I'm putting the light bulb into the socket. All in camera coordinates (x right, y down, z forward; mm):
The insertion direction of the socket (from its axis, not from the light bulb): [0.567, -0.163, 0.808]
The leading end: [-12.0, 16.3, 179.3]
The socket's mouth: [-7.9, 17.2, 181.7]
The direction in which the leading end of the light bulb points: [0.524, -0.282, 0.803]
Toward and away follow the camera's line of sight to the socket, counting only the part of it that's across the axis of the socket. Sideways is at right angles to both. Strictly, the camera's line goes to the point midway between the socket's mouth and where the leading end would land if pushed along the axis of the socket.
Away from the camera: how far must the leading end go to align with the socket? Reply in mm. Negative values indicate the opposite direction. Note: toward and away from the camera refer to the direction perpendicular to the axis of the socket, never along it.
-1.3
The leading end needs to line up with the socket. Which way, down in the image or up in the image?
down
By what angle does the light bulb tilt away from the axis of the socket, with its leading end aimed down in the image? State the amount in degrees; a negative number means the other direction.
-7
